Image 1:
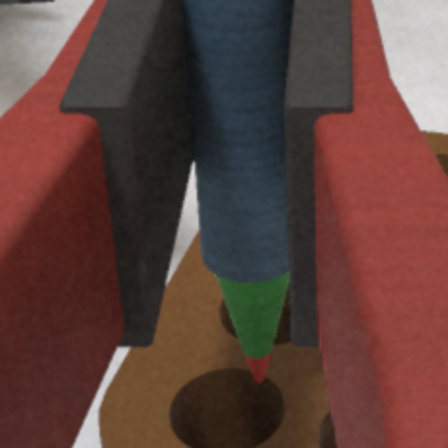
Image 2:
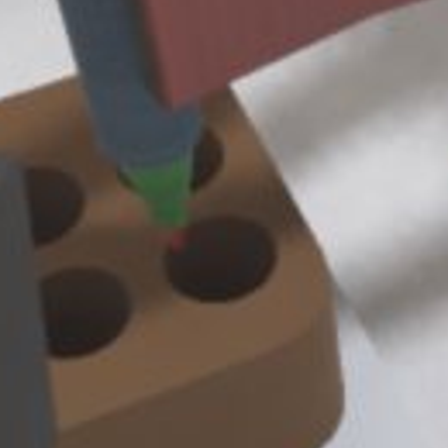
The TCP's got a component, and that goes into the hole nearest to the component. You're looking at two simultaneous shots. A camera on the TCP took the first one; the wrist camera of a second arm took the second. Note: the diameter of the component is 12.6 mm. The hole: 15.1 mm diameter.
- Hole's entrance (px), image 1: [227, 409]
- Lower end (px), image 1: [258, 379]
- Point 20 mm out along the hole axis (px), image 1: [219, 288]
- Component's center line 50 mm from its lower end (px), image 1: [242, 41]
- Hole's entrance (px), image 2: [220, 258]
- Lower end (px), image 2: [178, 246]
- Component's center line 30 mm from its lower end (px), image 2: [136, 77]
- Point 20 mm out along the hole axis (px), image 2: [197, 152]
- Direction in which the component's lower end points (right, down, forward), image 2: [0.02, 0.61, 0.79]
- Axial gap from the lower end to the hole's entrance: 1.6 mm
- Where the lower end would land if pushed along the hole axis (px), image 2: [180, 254]
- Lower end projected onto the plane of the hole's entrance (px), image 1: [259, 388]
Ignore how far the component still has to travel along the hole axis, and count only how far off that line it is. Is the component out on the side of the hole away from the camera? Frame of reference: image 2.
Yes
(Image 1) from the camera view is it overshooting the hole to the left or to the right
to the right
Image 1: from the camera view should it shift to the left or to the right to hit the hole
to the left
